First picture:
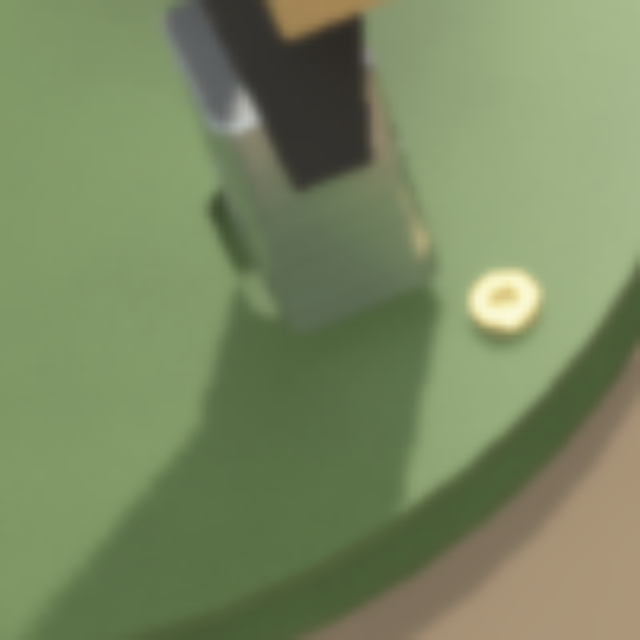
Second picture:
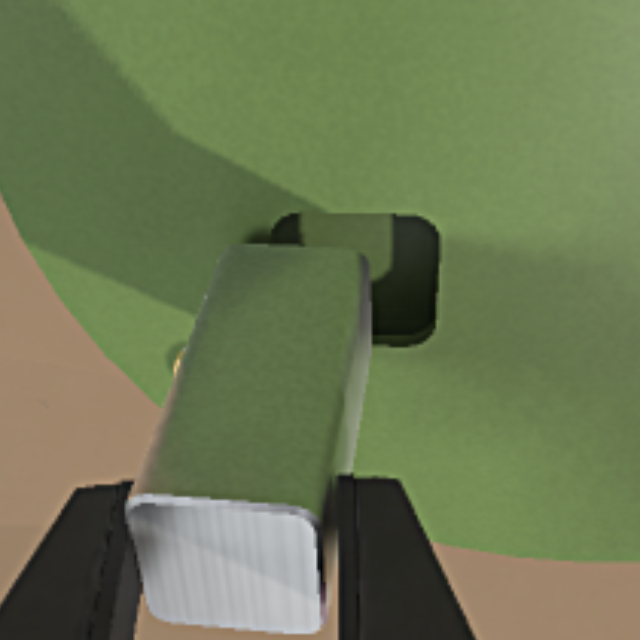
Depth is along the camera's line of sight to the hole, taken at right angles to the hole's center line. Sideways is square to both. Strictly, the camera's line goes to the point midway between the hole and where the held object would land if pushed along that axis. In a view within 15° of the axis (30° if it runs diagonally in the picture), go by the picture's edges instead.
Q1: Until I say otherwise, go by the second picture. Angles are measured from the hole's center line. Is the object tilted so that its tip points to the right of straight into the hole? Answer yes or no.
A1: yes
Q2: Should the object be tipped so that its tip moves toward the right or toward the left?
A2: Its tip should move toward the left.
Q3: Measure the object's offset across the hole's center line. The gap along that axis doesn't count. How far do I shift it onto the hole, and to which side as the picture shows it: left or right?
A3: 5 mm to the right
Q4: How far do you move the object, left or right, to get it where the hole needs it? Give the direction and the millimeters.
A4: 5 mm right
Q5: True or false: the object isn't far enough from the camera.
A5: False
